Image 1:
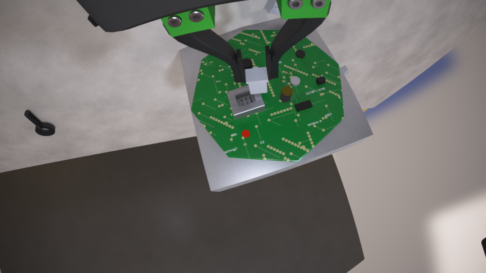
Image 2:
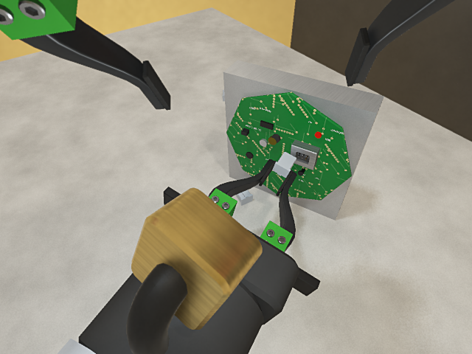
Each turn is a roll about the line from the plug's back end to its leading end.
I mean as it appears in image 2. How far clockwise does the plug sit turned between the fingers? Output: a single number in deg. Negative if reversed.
0.0
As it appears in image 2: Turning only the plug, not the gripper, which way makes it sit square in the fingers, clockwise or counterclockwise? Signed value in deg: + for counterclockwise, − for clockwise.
0.0
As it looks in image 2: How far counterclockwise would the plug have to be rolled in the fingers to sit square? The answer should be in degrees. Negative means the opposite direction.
0.0
